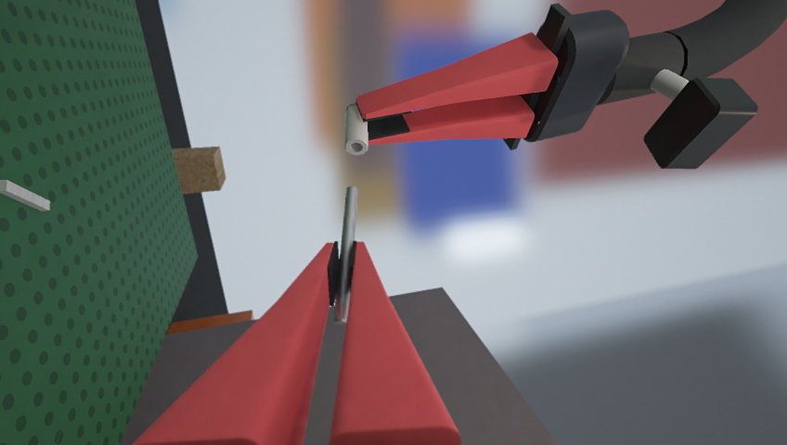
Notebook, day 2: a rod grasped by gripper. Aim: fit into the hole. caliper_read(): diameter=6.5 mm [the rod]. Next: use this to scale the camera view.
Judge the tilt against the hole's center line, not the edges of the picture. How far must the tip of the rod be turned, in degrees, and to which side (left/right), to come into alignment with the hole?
3 degrees, left

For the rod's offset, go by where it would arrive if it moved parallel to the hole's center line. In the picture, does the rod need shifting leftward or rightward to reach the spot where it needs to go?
It needs shifting rightward.

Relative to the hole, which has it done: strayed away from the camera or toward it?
away
